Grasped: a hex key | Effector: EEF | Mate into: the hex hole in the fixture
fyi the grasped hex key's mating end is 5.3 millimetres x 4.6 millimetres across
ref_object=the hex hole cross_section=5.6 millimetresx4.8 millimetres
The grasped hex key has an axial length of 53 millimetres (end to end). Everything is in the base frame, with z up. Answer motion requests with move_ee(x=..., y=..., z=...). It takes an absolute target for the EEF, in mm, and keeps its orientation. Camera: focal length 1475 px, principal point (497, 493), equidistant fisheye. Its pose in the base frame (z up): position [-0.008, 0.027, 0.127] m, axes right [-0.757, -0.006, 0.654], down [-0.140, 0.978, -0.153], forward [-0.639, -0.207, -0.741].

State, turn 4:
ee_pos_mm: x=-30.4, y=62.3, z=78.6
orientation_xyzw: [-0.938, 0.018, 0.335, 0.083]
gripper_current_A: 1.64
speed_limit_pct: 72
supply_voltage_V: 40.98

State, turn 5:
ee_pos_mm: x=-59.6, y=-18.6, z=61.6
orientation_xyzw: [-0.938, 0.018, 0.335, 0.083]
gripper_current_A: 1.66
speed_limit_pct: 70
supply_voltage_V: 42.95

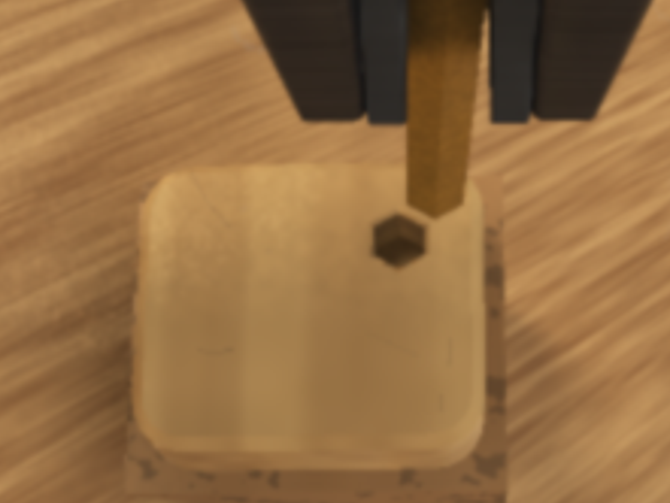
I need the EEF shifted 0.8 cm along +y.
move_ee(x=-59.6, y=-10.6, z=61.6)

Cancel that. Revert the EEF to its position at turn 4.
move_ee(x=-30.4, y=62.3, z=78.6)
